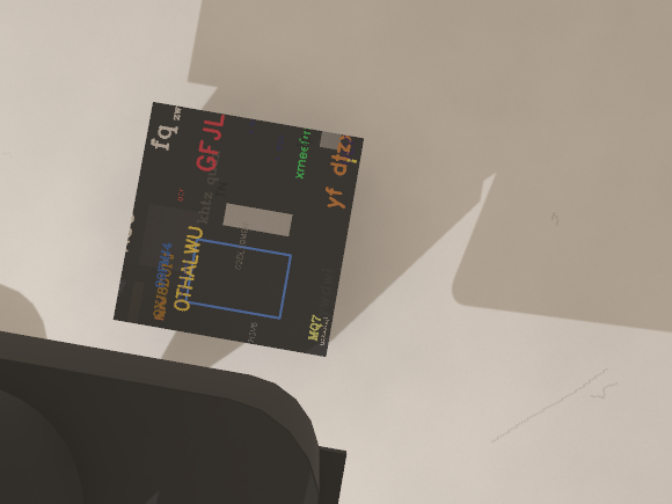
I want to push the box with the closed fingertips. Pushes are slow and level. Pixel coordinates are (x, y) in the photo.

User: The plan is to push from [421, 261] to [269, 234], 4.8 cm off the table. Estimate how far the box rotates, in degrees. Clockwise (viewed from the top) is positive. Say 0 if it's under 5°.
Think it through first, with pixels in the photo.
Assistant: In the photo, it goes mostly left.
The center of mass is at [246, 235]. Projected to the push's height, it's at [241, 231].
The push's line passes through the center of mass.
Pushing left, through the center of mass, slides it with almost no turn.
Answer: 0
